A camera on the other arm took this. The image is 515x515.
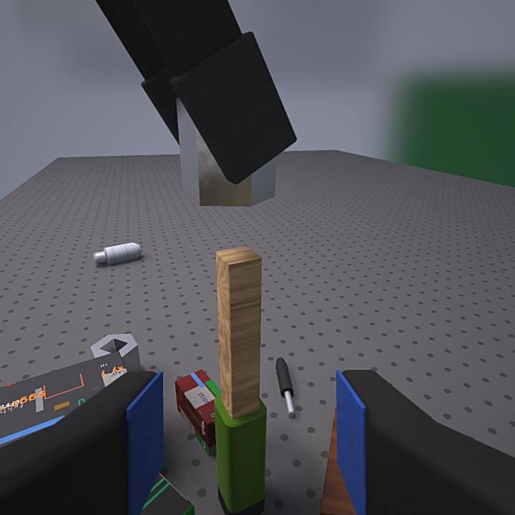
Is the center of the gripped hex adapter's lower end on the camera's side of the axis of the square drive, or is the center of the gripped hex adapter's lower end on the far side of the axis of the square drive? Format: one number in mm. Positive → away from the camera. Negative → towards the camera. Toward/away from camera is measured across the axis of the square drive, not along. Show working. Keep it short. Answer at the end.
Lower end at [229, 196], square drive at [238, 255]
Gap along the axis ≈ 20.0 mm
Pushed straight on, it lands at [230, 251]
Its miss has a component of 3.9 px away from the camera
Scale that way ≈ 1.06 px/mm
Offset = 3.9 / 1.06 = 3.7 mm
Final answer: +3.7

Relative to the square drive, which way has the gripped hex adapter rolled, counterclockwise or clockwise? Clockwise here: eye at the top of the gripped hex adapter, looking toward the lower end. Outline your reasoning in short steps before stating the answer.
Across its lower end, its midline runs from [185, 195] to [272, 196]
Matched to the square drive, that would run from [187, 200] to [266, 192]
So it's rolled about 27° clockwise
Final answer: Clockwise

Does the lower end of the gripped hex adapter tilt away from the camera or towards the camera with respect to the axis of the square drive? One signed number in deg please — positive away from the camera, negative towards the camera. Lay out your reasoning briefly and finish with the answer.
If it were straight, the gripped hex adapter would be seen about 77° from end-on
It's seen about 77° from end-on
Its top leans 77 - 77 = 0°
Final answer: 0
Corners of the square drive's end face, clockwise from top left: [215, 251], [247, 246], [262, 258], [228, 264]
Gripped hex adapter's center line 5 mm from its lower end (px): [228, 181]
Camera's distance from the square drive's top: 12.5 cm
